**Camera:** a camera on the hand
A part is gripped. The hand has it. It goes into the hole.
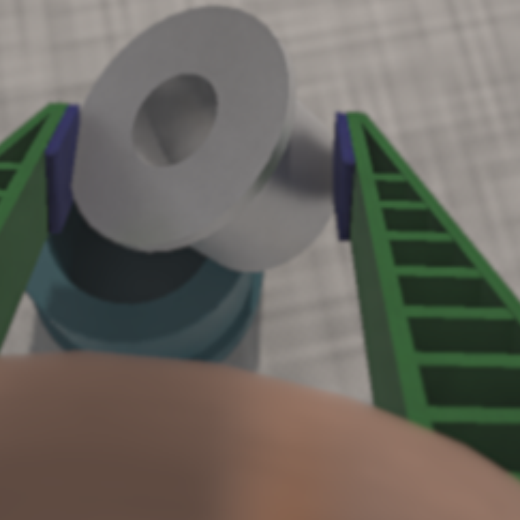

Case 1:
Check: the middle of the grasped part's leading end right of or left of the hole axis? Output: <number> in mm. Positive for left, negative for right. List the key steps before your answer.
Leading end at x=265, y=188, hole at x=132, y=216
Gap along the axis ≈ 8.4 mm
Pushed straight in, it lands at x=264, y=203
Its miss has a component of 132.5 px right
Scale that way ≈ 6.57 px/mm
Offset = 132.5 / 6.57 = 20.2 mm
Final answer: -20.2
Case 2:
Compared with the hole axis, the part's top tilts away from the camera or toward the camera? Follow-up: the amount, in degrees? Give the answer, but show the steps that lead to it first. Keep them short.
Leading end at x=265, y=188
20 mm back along its center line: x=189, y=131
If it were straight, that would be at x=269, y=144
The difference has a component of 31.7 px away from the camera
At about 7.27 px/mm, that's 31.7 / 7.27 = 4.4 mm
Its top leans asin(4.4 / 20) = 13° that way, so its leading end points toward the camera
Final answer: 13° away
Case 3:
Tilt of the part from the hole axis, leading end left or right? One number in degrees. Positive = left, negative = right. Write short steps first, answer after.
Leading end at x=265, y=188
20 mm back along its center line: x=189, y=131
If it were straight, that would be at x=269, y=144
The difference has a component of 76.1 px left
At about 7.67 px/mm, that's 76.1 / 7.67 = 9.9 mm
Its top leans asin(9.9 / 20) = 30° that way, so its leading end points right
Final answer: -30
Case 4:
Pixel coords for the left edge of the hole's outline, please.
x=44, y=229
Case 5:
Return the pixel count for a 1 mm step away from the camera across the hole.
6.4
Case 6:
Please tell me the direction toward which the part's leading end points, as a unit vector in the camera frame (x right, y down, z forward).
[0.49, 0.47, 0.74]
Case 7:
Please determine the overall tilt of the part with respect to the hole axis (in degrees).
33
